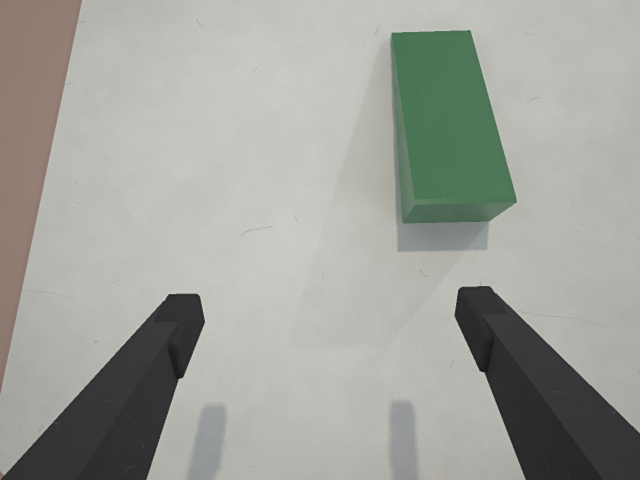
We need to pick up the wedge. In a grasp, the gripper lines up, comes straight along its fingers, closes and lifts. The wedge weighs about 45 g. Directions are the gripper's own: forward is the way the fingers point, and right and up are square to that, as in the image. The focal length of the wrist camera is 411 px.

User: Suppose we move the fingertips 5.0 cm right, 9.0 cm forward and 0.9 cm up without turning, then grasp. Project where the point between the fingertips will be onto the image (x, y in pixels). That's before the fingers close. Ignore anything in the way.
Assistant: [442, 157]

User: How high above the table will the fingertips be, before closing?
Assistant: 0.6 cm

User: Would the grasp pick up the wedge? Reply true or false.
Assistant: true

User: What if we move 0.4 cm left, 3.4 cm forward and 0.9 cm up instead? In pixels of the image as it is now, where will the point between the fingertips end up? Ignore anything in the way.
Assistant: [312, 215]

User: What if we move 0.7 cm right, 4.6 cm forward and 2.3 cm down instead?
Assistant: [345, 280]

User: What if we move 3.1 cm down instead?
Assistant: [331, 396]

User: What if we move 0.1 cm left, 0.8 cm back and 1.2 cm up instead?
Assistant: [322, 280]
